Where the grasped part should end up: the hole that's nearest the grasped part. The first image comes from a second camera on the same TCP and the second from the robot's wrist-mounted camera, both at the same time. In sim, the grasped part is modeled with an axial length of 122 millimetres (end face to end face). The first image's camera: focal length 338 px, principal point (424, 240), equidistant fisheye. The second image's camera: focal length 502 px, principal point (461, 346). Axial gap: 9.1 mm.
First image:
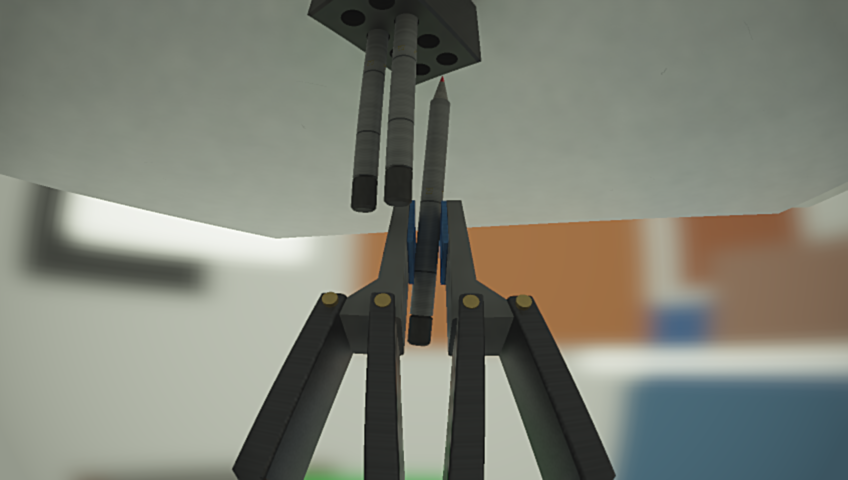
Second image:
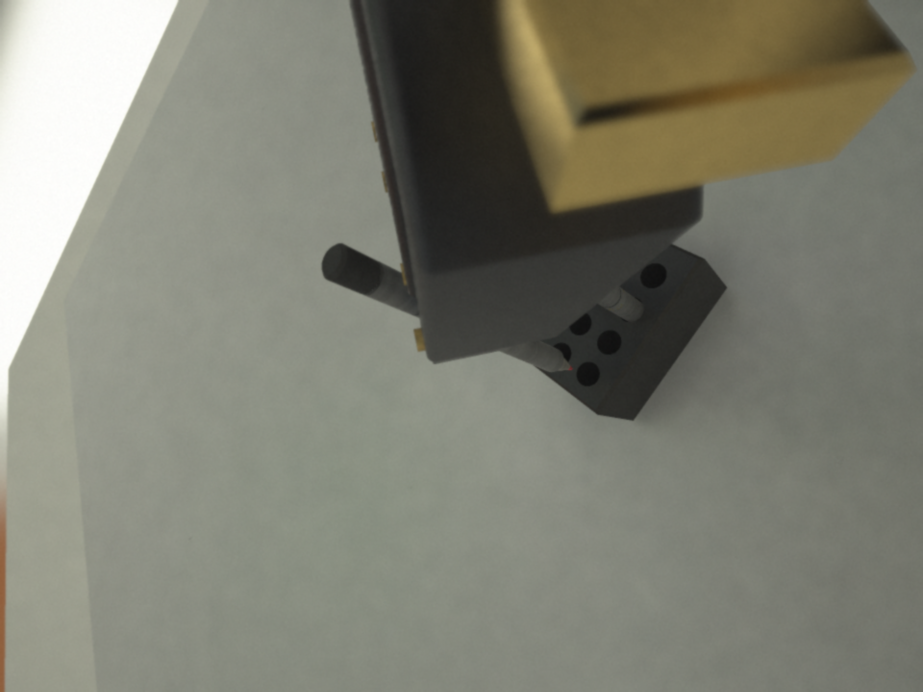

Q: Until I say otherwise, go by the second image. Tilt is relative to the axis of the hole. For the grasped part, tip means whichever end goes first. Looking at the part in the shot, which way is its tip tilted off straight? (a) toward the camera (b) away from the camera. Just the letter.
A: a

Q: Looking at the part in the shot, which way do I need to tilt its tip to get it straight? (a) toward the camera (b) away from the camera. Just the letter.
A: b

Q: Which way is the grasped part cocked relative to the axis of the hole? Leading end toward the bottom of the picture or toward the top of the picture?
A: Down

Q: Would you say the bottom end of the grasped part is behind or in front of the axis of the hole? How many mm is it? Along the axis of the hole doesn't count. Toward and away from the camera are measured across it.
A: 3.4 mm behind

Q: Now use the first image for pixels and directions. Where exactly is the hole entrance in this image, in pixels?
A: (446, 59)

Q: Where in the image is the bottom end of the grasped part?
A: (442, 76)

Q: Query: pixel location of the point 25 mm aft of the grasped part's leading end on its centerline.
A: (438, 120)

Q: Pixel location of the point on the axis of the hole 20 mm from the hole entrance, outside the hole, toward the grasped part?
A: (447, 91)

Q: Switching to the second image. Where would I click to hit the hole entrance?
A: (587, 374)

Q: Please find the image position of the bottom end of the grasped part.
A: (571, 368)

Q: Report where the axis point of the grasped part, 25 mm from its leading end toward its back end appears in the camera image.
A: (540, 354)

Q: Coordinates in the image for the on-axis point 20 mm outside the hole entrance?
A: (566, 367)

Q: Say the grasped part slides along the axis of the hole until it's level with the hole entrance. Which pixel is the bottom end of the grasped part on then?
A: (580, 371)

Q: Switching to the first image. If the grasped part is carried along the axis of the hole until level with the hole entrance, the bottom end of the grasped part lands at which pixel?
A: (442, 62)
